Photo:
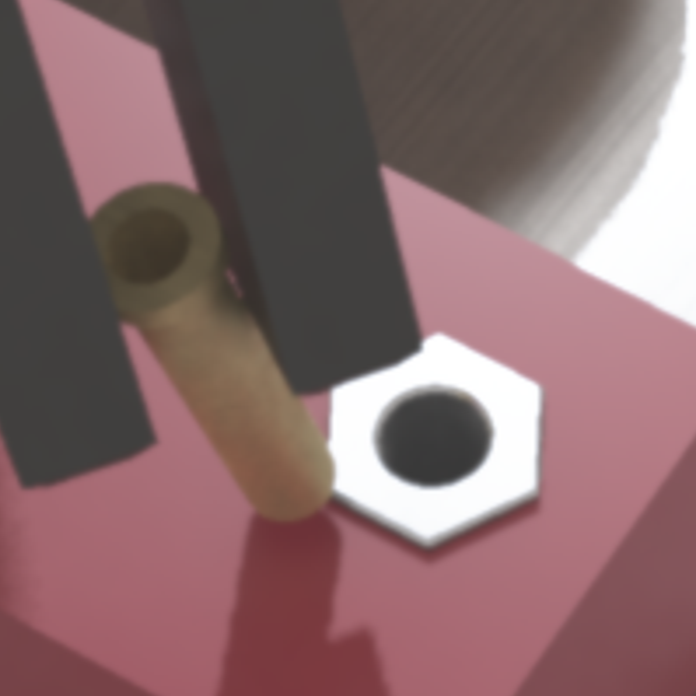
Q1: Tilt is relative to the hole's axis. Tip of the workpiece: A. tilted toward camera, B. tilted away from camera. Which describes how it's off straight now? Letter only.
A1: B
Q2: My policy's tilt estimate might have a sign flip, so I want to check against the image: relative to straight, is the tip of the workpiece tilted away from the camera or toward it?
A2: The tip is tilted away from the camera.
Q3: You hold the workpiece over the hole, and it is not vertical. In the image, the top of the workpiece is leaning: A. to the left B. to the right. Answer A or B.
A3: A
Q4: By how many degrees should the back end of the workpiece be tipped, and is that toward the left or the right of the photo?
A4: 10°, toward the right.
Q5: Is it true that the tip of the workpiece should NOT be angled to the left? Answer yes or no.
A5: no
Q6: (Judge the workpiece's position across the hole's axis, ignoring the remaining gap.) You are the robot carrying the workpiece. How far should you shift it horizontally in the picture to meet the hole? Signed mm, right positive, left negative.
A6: +9.8 mm
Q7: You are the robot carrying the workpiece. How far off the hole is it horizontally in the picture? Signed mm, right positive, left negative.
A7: -9.8 mm
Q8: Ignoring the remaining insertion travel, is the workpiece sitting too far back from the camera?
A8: No.
